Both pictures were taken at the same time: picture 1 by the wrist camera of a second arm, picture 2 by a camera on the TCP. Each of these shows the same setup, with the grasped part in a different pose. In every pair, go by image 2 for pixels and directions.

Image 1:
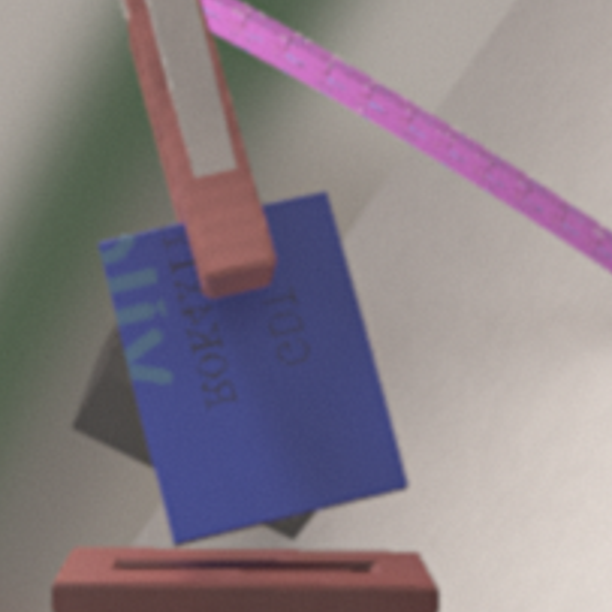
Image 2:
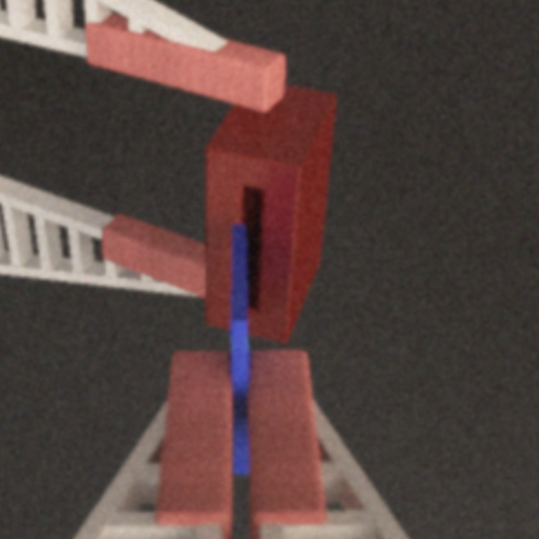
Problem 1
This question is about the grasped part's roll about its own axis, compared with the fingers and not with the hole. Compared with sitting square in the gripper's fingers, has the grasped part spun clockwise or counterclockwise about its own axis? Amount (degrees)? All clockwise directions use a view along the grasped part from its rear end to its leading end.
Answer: 0°
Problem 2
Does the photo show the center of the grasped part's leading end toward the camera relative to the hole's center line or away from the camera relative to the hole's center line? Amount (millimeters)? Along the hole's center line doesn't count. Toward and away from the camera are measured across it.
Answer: Away, 4.2 mm
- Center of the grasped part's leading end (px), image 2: (239, 292)
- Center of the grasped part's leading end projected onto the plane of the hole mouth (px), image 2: (248, 274)

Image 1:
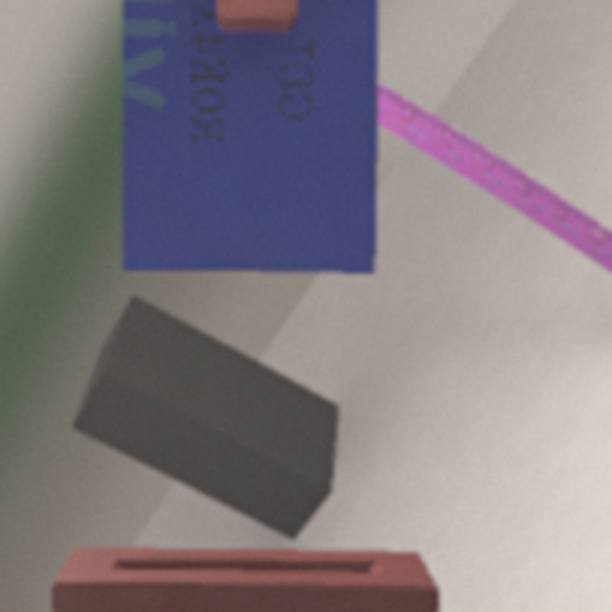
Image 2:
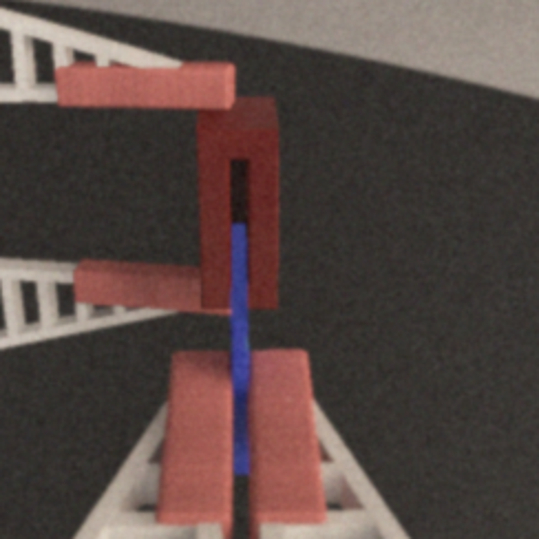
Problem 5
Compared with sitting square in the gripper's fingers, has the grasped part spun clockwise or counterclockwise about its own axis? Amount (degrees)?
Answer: 0°
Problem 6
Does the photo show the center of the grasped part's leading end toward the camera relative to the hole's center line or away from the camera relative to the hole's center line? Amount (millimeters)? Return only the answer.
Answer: 0.0 mm
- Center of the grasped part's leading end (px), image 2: (239, 292)
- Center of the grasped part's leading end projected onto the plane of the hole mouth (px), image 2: (238, 223)

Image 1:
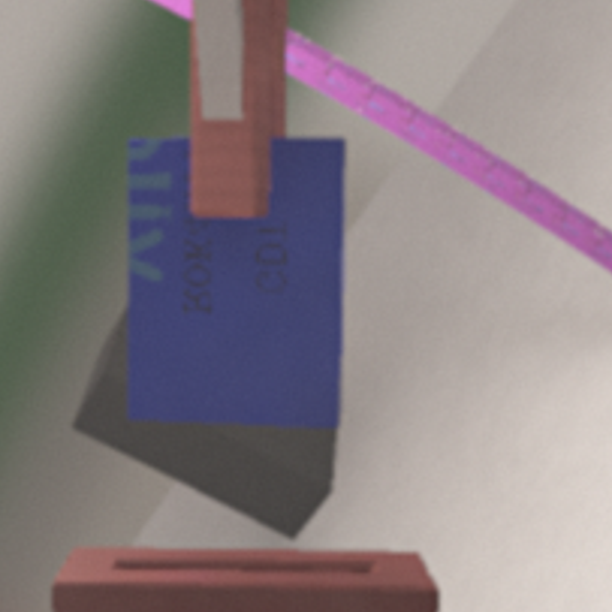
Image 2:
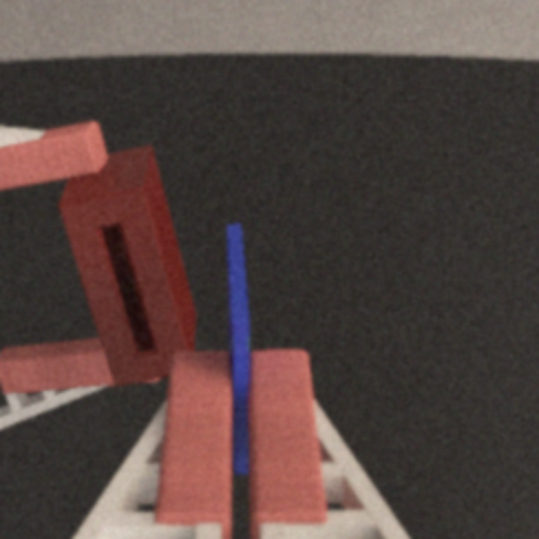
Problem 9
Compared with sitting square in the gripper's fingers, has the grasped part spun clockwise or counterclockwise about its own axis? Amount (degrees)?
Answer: 0°
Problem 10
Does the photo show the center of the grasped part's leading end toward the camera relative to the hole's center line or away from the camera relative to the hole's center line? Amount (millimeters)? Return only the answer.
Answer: Toward, 7.1 mm
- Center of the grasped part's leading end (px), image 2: (234, 293)
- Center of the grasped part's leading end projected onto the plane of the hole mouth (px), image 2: (233, 262)

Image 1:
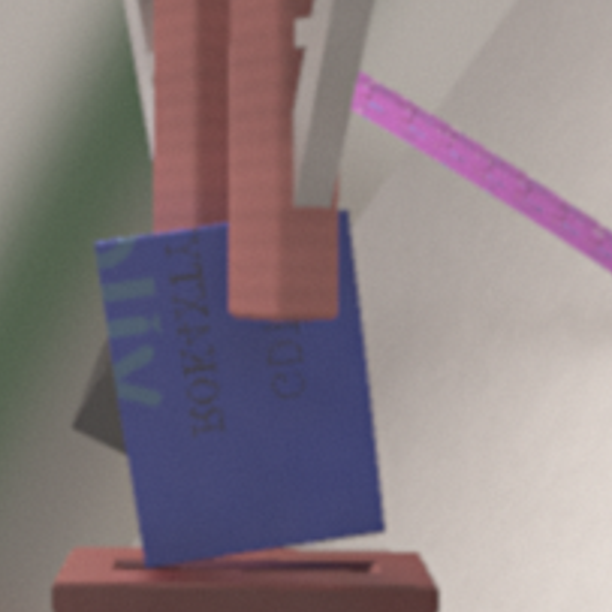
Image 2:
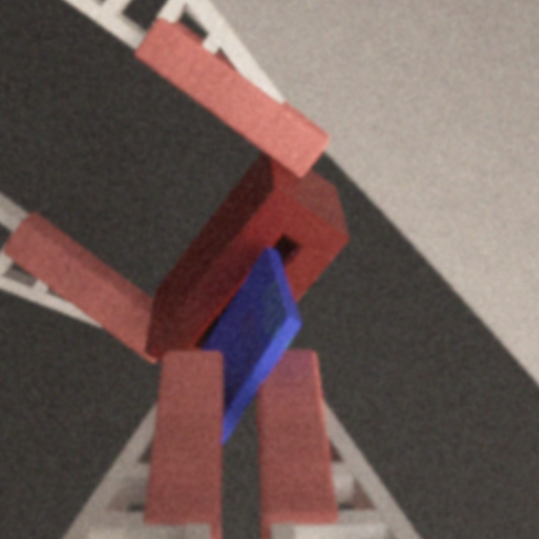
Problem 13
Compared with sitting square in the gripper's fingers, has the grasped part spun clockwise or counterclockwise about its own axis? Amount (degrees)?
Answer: Clockwise, 31°
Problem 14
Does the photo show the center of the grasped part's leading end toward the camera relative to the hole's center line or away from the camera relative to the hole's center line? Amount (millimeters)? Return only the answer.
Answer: Away, 1.2 mm
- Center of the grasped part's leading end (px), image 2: (233, 310)
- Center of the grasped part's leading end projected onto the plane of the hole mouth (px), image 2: (233, 304)

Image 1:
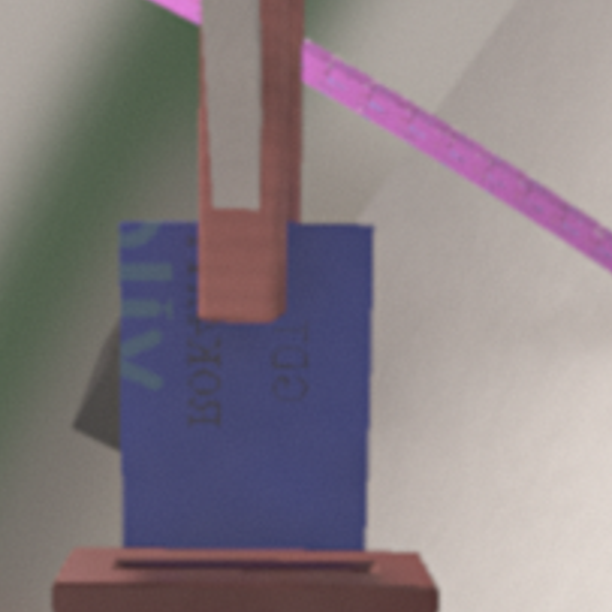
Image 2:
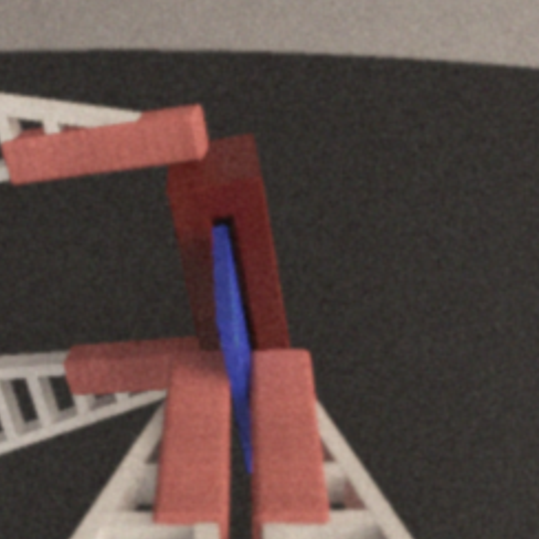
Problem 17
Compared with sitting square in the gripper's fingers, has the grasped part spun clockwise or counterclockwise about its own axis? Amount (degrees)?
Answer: Counterclockwise, 9°
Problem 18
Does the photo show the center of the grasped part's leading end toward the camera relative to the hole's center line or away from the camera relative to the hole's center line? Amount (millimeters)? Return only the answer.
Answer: Toward, 0.2 mm
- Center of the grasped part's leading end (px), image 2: (231, 294)
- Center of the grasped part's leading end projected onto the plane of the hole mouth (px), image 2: (231, 289)

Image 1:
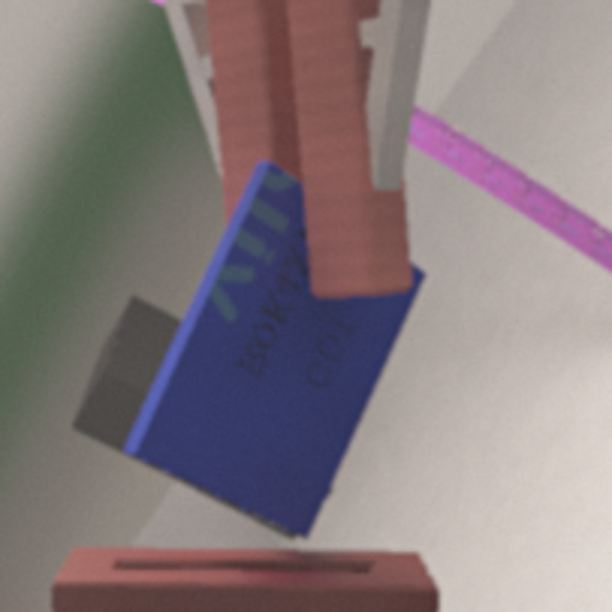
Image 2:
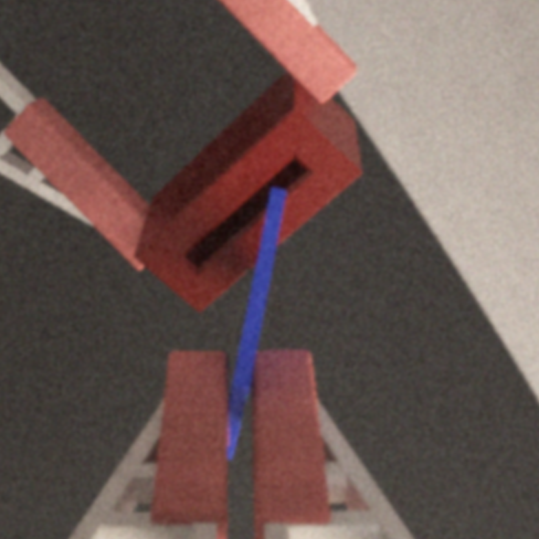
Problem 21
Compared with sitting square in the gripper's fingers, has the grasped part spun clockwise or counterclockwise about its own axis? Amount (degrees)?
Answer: Clockwise, 6°
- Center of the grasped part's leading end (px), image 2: (269, 236)
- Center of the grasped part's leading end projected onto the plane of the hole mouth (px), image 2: (270, 219)
